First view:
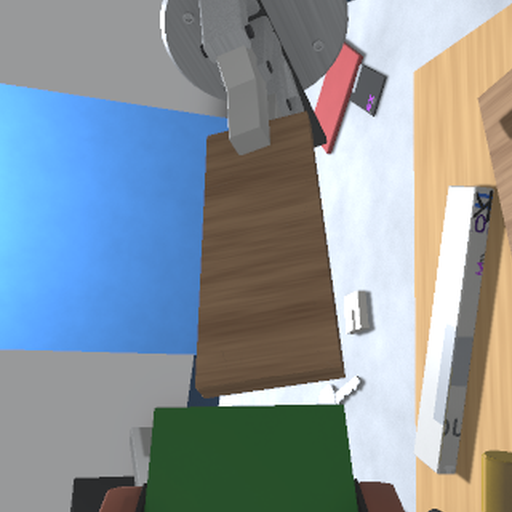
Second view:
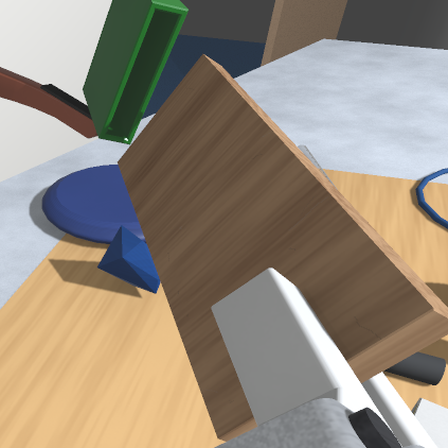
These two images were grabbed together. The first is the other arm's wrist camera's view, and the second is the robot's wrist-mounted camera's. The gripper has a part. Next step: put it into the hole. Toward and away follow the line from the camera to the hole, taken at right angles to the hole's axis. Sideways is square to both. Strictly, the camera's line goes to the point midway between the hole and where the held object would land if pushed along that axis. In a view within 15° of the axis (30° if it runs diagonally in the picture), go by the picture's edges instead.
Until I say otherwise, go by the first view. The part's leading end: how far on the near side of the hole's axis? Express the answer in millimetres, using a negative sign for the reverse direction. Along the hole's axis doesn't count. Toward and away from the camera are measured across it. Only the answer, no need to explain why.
-7.3
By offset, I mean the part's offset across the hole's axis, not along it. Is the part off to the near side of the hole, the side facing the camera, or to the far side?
far
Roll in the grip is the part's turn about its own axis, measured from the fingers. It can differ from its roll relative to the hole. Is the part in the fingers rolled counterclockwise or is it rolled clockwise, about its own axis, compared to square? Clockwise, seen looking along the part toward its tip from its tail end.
counterclockwise
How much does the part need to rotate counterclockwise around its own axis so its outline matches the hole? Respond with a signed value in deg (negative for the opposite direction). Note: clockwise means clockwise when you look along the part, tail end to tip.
16
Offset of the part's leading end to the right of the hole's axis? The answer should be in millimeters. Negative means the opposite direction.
4.7
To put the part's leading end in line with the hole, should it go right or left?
left
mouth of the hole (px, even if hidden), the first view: (249, 415)
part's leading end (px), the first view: (269, 383)
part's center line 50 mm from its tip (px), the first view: (262, 220)
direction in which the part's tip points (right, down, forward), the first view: [0.02, 0.75, -0.66]
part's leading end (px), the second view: (165, 117)
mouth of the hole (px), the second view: (140, 80)
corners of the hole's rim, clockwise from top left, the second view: (155, 10), (179, 15), (127, 139), (106, 134)
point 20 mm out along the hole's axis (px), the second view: (157, 110)
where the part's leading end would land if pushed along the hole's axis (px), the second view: (156, 101)
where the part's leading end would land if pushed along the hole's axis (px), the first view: (271, 427)
